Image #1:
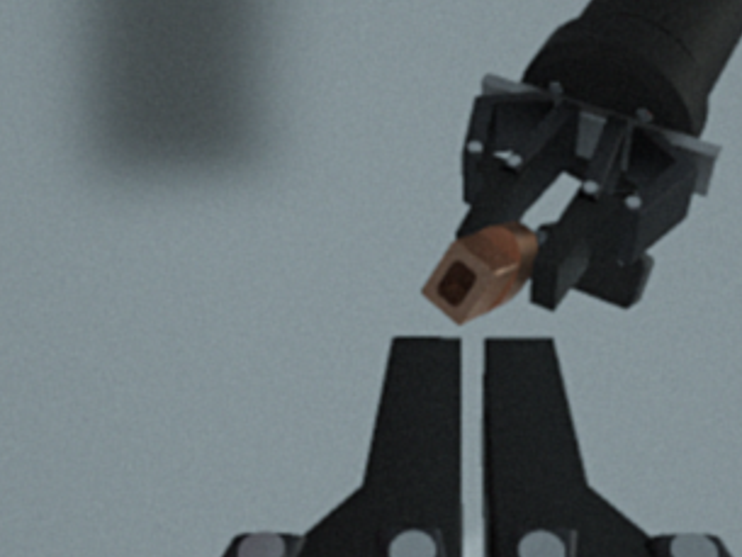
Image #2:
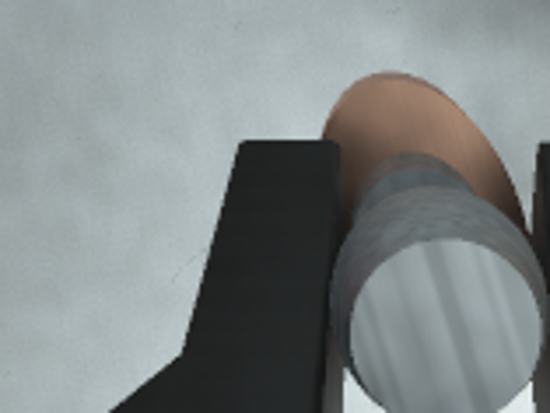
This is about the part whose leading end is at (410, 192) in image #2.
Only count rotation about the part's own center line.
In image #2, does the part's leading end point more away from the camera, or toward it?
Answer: away

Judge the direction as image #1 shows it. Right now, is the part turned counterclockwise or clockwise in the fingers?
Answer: clockwise
